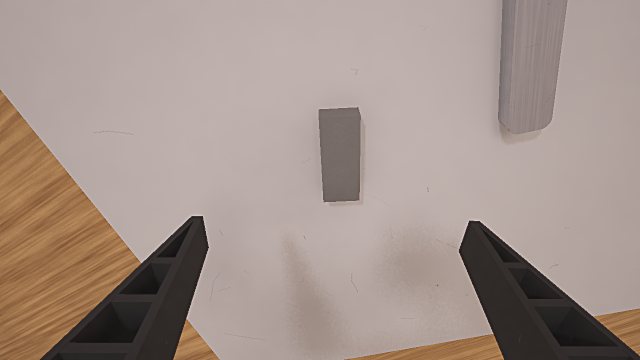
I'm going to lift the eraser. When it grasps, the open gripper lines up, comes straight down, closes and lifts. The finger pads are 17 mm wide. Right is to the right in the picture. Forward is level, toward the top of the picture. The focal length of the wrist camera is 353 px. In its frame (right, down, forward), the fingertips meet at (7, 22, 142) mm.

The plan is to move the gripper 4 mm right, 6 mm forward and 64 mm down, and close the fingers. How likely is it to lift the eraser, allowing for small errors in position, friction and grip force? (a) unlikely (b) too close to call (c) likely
b
